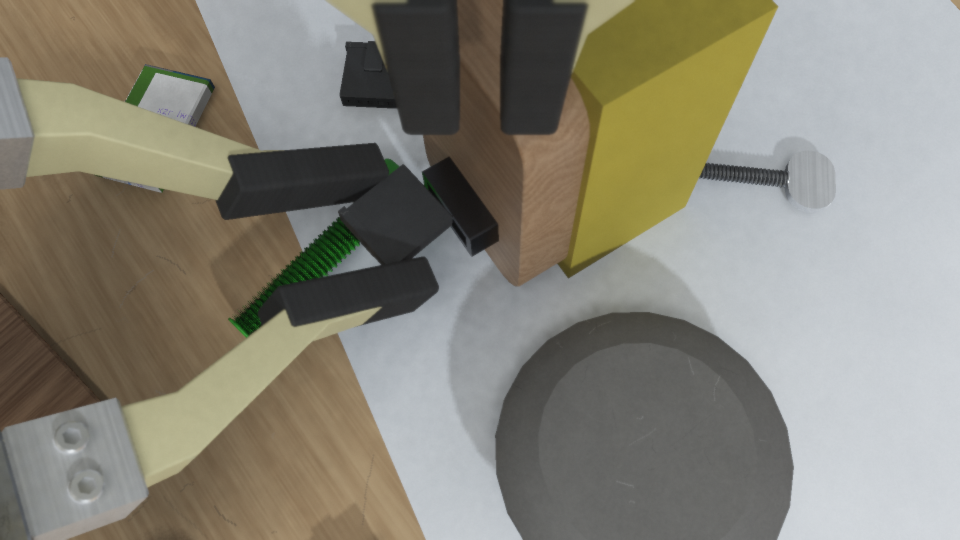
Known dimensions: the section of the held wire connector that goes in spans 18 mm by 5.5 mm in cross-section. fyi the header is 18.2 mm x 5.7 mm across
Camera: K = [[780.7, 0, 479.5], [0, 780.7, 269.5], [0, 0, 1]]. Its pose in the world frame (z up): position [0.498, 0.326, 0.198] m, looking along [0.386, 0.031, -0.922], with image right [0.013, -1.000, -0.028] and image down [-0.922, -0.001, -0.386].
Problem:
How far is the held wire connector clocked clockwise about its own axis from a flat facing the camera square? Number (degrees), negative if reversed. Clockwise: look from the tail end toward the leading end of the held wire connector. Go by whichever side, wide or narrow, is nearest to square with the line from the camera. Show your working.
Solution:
Across its leading end, its midline runs from x=404, y=167 to x=453, y=220
Square to the camera, that would run from x=404, y=164 to x=451, y=223
So it's rolled about 16° counterclockwise
Answer: -16

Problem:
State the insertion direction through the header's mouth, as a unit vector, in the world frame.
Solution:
[0.55, -0.84, 0.00]

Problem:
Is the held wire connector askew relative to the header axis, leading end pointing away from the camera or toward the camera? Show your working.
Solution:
If it were straight, the held wire connector would be seen about 80° from end-on
It's seen about 76° from end-on
Its tail end leans 80 - 76 = 4° toward the camera, so its leading end points away from the camera
Answer: Away

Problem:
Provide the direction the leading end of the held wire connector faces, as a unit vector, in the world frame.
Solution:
[0.68, -0.73, 0.01]

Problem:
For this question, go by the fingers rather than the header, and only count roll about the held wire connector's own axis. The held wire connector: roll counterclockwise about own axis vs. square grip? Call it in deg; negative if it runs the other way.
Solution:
0

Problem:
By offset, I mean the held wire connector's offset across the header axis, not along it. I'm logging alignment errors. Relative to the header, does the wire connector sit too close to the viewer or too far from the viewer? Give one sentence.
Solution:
It sits too close to the viewer.

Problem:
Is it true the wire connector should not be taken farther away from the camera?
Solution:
No

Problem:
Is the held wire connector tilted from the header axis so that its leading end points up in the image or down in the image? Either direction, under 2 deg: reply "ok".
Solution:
Up

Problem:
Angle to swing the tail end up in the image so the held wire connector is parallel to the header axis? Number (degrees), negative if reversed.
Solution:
+9

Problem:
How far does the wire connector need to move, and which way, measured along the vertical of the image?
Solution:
6.5 mm toward the bottom

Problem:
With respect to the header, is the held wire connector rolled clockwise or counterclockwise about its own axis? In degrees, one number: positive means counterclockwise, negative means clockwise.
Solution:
-9

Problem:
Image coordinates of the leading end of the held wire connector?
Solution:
x=428, y=194

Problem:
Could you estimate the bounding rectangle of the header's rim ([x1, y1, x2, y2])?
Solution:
[426, 181, 466, 247]

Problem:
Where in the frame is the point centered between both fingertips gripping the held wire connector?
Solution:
x=395, y=227

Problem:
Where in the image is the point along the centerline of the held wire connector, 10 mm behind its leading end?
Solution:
x=396, y=219

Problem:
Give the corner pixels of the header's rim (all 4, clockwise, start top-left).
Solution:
x=426, y=181, x=465, y=237, x=466, y=247, x=428, y=192

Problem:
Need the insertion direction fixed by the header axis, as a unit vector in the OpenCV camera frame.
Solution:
[0.84, -0.50, 0.18]

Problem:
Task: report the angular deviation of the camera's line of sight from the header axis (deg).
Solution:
79

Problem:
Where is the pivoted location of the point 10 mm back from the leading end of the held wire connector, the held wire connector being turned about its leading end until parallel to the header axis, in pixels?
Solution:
x=392, y=214

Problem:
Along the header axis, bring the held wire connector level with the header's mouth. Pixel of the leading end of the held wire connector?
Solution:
x=435, y=190
